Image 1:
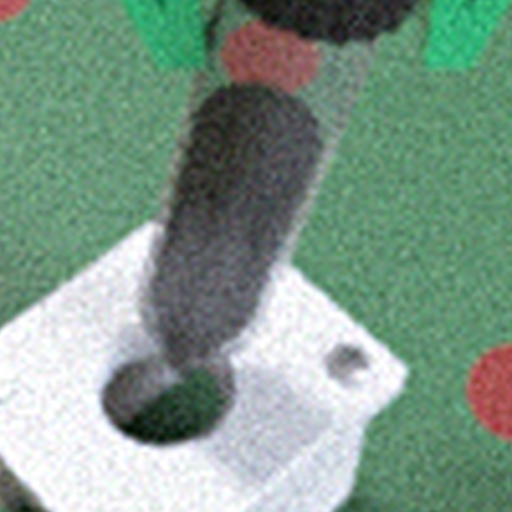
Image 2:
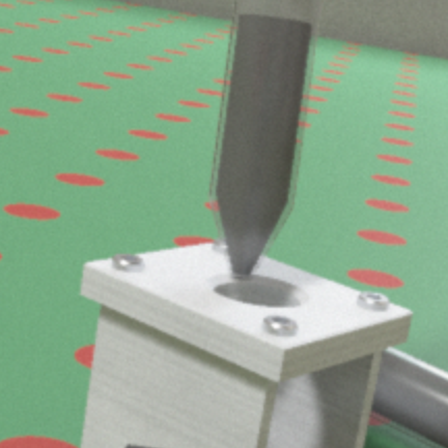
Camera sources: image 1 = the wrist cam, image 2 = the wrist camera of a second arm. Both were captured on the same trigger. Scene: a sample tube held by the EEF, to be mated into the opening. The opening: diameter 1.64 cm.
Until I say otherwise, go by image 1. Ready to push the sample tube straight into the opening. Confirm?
Not yet. Swing the sample tube's top 9° left, pivoting on its tip. Move the sample tube 2.6 mm left and 3.1 mm towards the camera. Then push it straight in.
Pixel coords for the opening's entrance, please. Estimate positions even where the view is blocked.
(160, 384)
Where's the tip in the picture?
(181, 359)
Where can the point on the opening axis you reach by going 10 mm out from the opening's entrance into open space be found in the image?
(159, 345)
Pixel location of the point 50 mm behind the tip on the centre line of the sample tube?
(264, 114)
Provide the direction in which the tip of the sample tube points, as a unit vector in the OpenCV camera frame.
[-0.23, 0.63, 0.74]
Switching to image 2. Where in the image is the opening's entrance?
(258, 289)
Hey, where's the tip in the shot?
(240, 278)
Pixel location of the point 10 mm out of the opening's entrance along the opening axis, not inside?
(267, 237)
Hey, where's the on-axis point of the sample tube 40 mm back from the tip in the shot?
(270, 60)
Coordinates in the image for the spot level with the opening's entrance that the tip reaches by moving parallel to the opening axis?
(239, 283)
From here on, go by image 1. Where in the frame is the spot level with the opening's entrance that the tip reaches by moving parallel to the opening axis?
(181, 363)
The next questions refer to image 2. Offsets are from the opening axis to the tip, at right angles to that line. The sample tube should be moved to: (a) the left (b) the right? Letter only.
b
